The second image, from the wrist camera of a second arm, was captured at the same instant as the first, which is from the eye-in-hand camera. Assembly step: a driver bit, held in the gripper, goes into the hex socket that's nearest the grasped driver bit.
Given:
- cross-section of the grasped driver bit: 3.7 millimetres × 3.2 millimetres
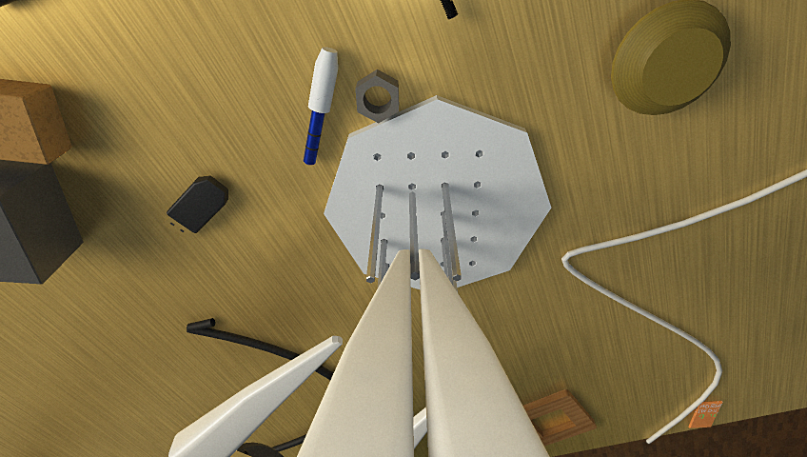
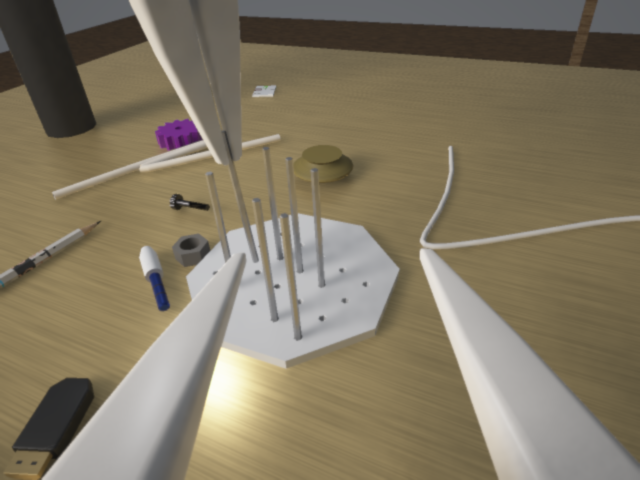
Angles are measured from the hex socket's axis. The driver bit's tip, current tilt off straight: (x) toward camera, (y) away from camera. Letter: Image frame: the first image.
y

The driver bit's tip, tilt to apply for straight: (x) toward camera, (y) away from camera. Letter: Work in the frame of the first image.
x
